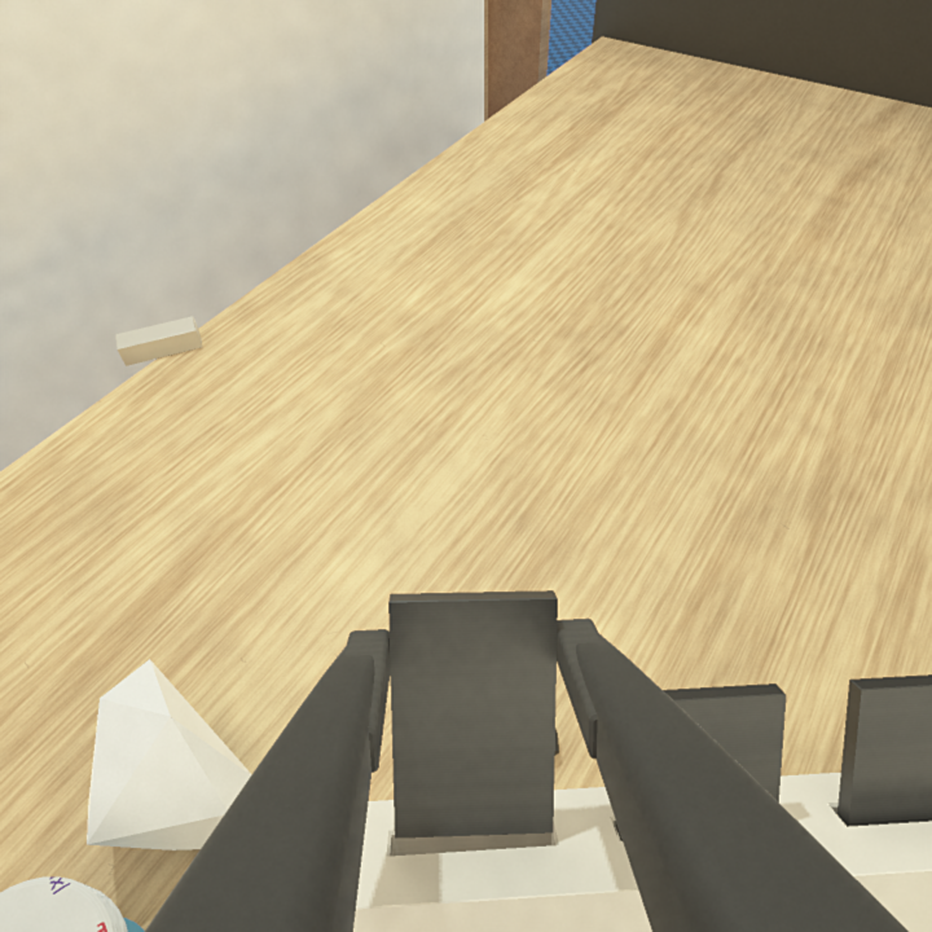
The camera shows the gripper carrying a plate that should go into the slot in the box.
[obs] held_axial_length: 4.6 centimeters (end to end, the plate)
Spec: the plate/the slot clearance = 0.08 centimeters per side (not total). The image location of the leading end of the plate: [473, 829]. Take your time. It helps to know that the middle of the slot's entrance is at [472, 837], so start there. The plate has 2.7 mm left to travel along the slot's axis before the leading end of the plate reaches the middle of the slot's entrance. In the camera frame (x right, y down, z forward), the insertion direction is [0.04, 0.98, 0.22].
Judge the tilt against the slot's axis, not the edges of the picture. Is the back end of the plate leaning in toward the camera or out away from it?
away
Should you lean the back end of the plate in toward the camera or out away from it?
toward
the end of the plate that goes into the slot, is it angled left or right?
left
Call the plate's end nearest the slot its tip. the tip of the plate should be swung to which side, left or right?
right
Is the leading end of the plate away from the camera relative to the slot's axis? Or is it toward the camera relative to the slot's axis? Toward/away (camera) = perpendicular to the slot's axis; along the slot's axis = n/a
Toward
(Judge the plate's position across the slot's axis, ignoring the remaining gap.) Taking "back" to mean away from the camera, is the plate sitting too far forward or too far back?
too far forward
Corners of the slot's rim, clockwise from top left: [391, 832], [551, 822], [555, 843], [389, 854]
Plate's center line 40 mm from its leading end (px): [473, 628]
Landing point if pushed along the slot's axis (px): [474, 841]
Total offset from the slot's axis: 1 mm
